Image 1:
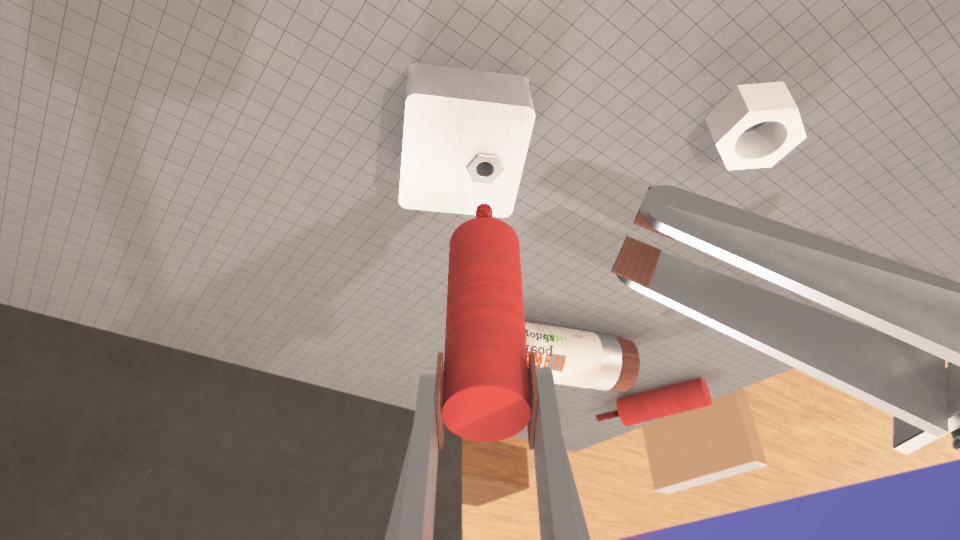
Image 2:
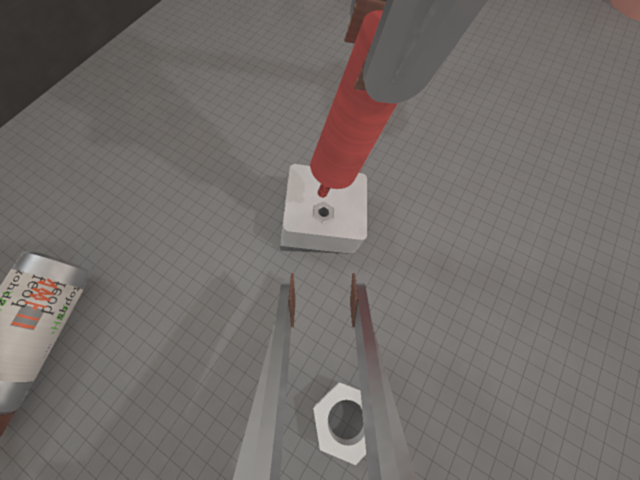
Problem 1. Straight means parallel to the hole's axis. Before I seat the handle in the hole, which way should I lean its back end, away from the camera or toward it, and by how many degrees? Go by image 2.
Toward the camera, by 4.6 degrees.

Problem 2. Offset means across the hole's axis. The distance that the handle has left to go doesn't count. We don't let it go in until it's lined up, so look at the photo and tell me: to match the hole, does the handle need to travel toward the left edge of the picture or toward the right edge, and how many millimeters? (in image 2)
Toward the right edge, 5 mm

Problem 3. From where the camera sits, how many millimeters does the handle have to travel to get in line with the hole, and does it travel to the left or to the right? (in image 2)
5 mm, to the right

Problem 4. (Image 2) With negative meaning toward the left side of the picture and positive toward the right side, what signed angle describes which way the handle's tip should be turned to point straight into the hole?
+3.6°

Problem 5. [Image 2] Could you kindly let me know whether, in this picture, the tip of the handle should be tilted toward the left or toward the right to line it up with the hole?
The tip should be tilted toward the right.
